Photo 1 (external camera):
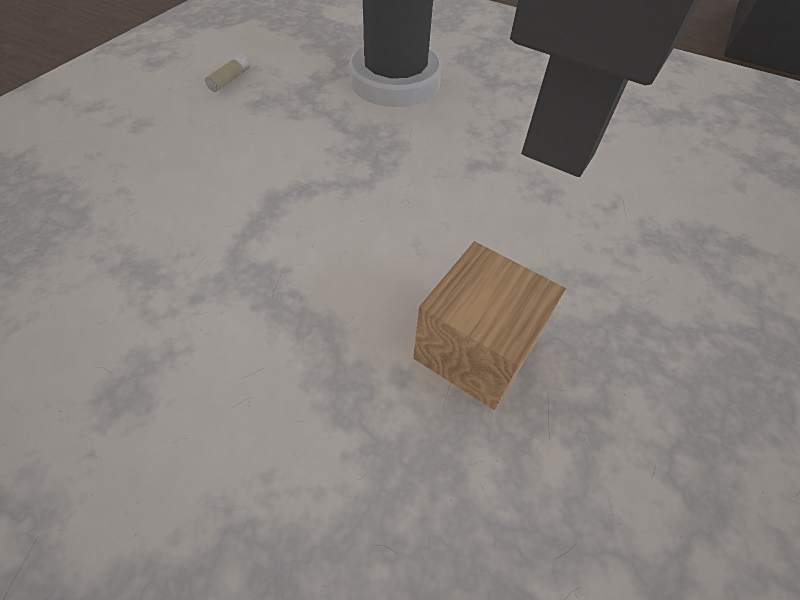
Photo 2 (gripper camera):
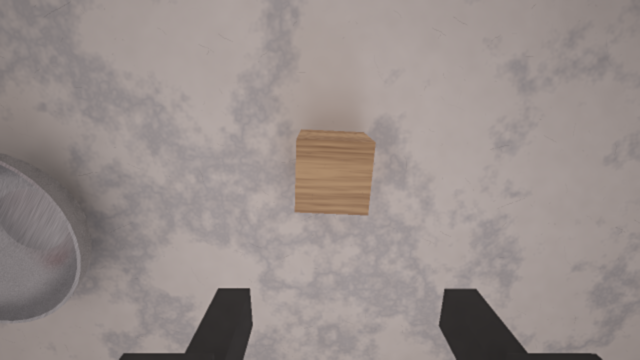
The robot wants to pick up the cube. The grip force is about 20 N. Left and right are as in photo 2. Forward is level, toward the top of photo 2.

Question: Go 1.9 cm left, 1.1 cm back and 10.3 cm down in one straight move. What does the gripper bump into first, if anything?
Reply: Nothing
